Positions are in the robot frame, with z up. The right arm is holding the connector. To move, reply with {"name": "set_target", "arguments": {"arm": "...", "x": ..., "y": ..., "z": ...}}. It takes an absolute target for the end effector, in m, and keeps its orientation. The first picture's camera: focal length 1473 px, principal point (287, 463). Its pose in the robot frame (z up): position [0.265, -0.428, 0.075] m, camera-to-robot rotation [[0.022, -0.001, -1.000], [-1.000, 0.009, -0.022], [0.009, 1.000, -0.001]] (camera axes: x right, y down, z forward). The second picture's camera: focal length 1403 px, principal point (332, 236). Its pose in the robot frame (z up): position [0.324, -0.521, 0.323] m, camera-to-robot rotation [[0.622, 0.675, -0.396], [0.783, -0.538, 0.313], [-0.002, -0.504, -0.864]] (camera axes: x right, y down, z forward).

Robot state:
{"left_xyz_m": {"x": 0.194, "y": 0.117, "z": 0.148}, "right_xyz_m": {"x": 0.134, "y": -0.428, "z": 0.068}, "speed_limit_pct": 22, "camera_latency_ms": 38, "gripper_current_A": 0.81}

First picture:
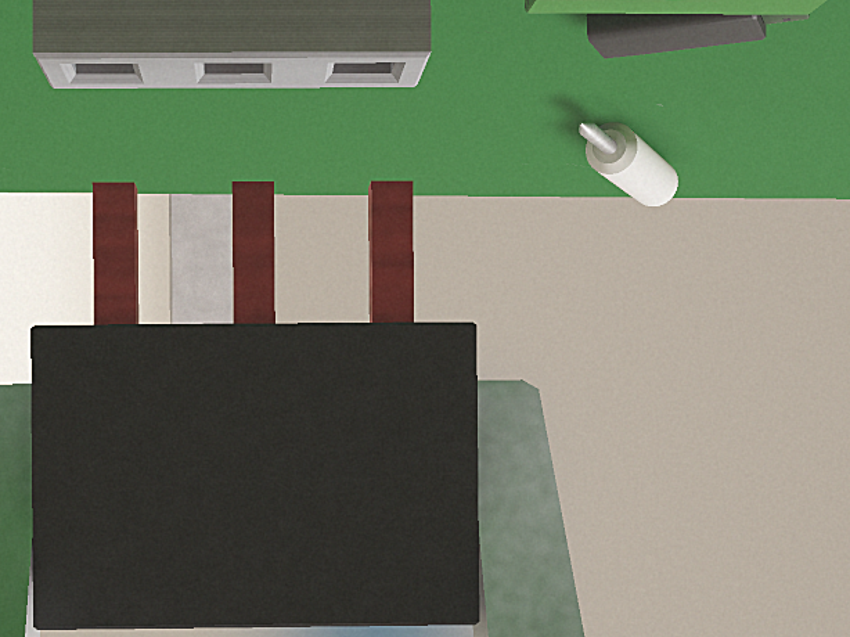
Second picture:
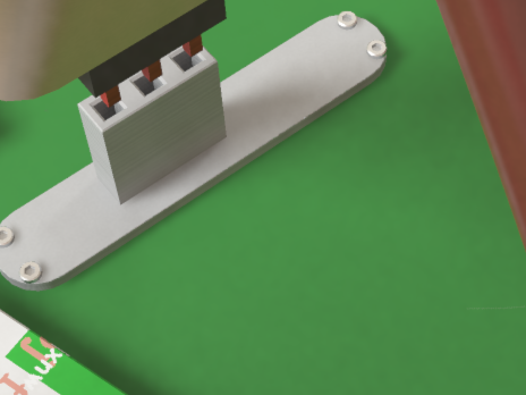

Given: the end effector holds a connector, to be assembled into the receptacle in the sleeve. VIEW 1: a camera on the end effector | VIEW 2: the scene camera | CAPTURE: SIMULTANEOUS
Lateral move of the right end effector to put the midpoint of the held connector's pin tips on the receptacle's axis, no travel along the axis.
{"name": "set_target", "arguments": {"arm": "right", "x": 0.127, "y": -0.426, "z": 0.068}}

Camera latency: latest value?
38 ms

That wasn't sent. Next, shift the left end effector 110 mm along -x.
{"name": "set_target", "arguments": {"arm": "left", "x": 0.084, "y": 0.117, "z": 0.148}}
